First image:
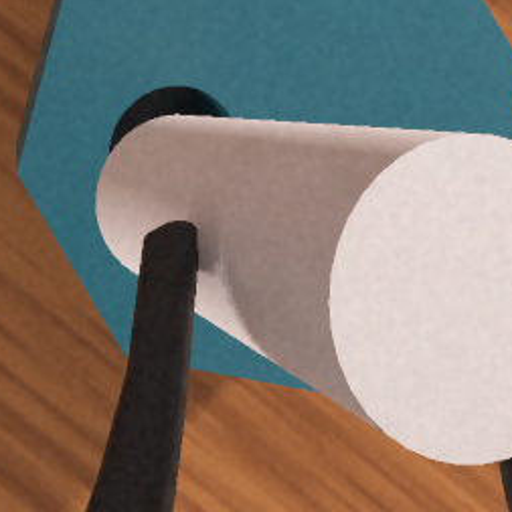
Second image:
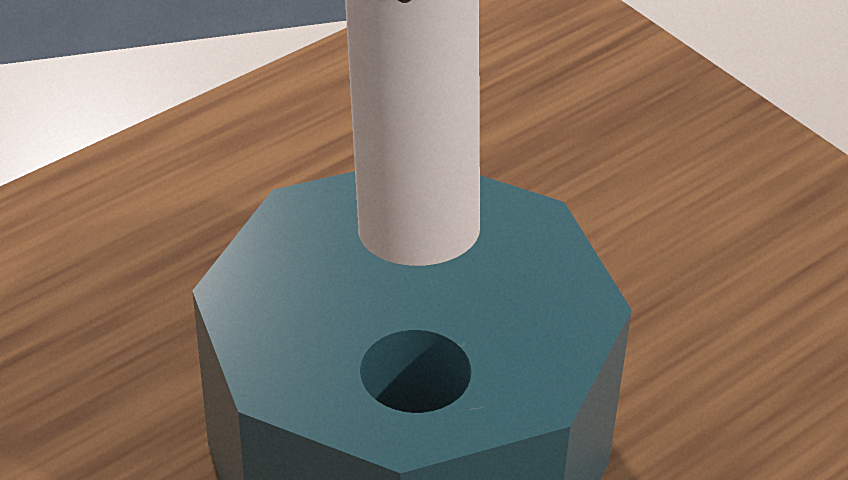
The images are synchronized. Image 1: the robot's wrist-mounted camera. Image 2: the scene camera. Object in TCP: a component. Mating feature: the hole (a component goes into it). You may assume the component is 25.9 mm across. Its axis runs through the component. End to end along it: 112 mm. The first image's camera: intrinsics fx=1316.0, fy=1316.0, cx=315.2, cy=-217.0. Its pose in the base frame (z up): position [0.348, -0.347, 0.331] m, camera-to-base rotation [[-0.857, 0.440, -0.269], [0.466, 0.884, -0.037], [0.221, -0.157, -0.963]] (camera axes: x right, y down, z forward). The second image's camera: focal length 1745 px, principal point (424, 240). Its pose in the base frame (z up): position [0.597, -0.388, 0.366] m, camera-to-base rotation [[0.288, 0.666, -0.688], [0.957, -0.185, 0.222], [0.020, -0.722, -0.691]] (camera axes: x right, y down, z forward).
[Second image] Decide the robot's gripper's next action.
Swing the component's tail end 3° right and 7° closer to the camera, pivoting on its tip. Move the component 6.1 mm farther from the camera. Then push it straight in.
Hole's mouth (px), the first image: (175, 152)
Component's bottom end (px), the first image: (175, 197)
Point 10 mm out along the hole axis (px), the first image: (181, 158)
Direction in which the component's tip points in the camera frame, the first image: [-0.32, 0.22, 0.92]
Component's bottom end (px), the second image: (419, 228)
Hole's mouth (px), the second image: (415, 370)
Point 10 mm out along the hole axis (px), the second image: (416, 341)
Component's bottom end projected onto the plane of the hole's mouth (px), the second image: (415, 390)
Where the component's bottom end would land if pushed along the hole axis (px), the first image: (144, 159)
